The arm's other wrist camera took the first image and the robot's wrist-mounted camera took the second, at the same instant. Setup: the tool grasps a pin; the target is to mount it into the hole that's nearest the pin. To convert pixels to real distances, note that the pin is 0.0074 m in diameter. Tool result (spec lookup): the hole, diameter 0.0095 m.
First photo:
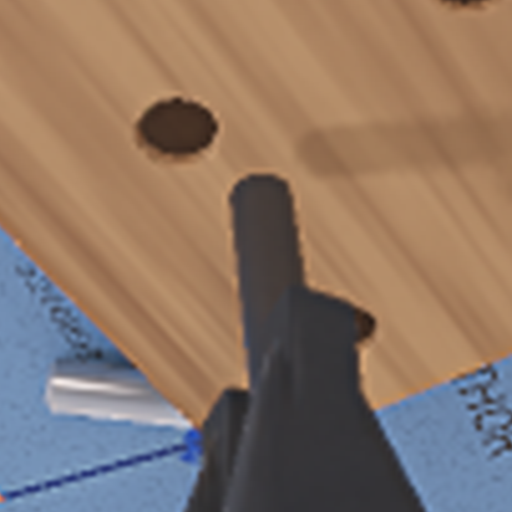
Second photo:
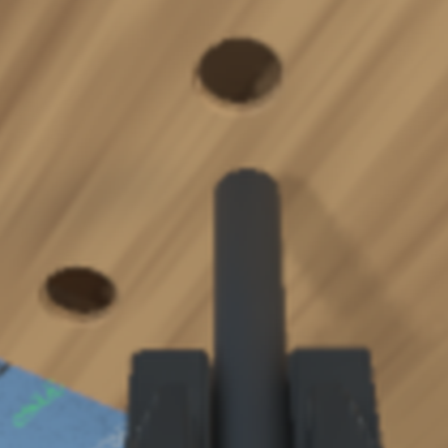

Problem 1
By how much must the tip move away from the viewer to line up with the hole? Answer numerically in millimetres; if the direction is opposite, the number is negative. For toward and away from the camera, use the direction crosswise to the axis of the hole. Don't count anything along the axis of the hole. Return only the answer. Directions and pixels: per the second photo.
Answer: -10.4
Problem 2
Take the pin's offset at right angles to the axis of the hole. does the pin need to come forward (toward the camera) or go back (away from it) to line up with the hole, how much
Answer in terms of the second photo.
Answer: forward, 10.4 mm
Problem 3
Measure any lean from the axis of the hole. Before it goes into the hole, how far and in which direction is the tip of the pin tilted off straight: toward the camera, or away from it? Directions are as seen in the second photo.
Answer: 5.5° toward the camera
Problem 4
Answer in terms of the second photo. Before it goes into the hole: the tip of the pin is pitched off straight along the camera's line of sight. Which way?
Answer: Toward the lens
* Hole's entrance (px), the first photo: (178, 134)
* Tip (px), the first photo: (260, 197)
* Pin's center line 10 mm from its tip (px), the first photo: (268, 258)
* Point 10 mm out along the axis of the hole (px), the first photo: (173, 186)
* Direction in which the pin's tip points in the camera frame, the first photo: [-0.02, -0.64, 0.77]
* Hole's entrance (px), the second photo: (239, 77)
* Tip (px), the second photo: (247, 192)
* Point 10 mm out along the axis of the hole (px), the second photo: (240, 130)
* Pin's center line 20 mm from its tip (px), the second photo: (249, 332)
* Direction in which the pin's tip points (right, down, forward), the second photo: [0.06, -0.67, 0.74]
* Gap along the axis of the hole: 7.2 mm
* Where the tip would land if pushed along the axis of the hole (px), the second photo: (246, 154)
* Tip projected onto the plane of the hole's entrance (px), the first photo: (260, 160)
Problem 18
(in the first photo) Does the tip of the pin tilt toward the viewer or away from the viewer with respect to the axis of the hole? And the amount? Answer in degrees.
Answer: Toward, 2.1°
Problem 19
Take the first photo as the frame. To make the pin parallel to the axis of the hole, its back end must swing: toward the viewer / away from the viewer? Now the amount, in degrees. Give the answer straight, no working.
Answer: Toward, 2.1°
